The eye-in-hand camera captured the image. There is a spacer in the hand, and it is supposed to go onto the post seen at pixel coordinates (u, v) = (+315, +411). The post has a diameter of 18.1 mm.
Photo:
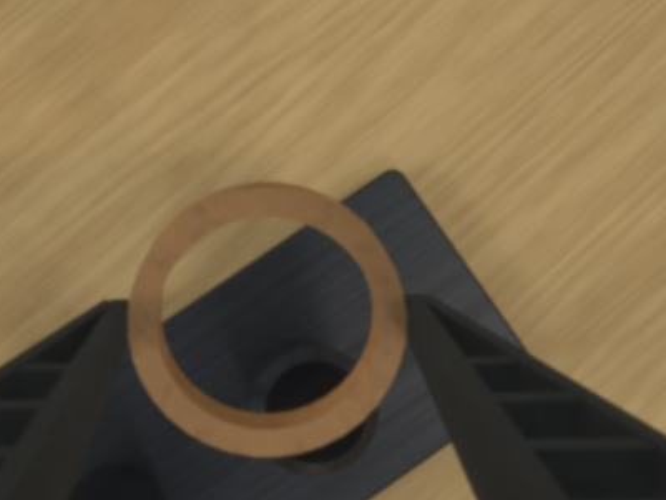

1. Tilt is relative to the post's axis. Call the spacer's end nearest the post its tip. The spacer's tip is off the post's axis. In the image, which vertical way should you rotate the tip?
Down

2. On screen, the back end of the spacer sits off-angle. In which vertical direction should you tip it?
Up

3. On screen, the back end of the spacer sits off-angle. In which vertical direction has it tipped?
Down

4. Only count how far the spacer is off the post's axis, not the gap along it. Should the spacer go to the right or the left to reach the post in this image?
The right

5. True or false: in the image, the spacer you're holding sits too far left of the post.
True

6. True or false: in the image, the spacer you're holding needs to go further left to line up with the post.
False

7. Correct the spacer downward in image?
Yes
